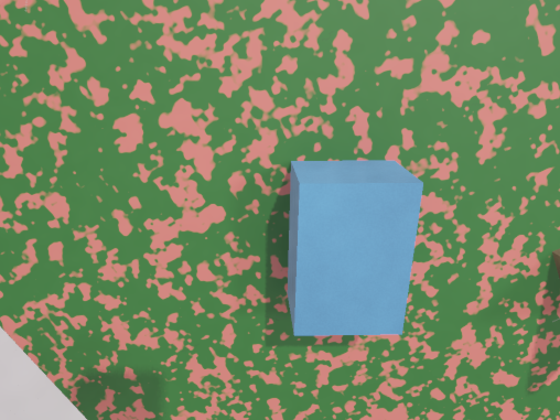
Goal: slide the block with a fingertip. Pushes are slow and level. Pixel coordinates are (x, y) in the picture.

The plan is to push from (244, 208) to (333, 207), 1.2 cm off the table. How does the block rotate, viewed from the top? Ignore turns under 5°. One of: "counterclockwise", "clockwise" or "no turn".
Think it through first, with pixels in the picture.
In the picture, it goes mostly right.
The center of mass is at (345, 246). Projected to the push's height, it's at (342, 239).
The push's line passes above the center of mass.
Pushing right, above the center of mass, turns it clockwise.
Answer: clockwise
